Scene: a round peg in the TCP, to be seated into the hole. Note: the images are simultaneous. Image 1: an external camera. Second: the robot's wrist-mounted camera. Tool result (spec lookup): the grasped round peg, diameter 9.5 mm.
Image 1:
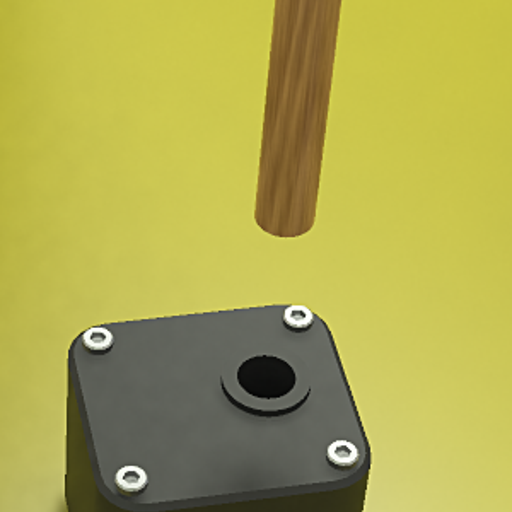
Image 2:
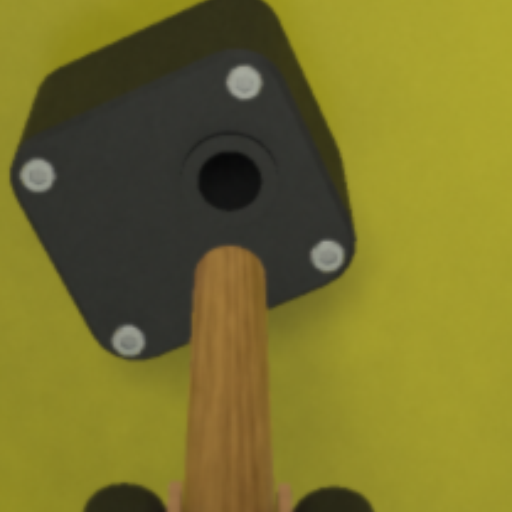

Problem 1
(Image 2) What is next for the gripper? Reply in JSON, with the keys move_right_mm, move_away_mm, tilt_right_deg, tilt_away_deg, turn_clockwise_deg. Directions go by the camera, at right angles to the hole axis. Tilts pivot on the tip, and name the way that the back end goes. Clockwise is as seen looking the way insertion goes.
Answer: {"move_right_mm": 0.0, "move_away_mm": -0.1, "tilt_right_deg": 0, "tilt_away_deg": 0, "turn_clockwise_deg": 0}
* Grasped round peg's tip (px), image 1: (284, 216)
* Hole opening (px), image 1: (266, 376)
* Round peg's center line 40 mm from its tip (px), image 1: (306, 15)
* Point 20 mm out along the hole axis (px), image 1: (275, 293)
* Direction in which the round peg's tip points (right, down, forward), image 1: [-0.03, 0.72, 0.70]
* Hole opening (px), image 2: (229, 181)
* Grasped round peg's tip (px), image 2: (229, 278)
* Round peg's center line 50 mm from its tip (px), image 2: (229, 465)
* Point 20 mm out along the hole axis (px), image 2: (229, 229)
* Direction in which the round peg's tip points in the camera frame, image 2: [-0.01, -0.42, 0.91]
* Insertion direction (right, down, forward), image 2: [-0.01, -0.42, 0.91]
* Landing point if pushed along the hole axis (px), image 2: (229, 182)
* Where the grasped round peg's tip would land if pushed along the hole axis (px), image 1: (266, 377)
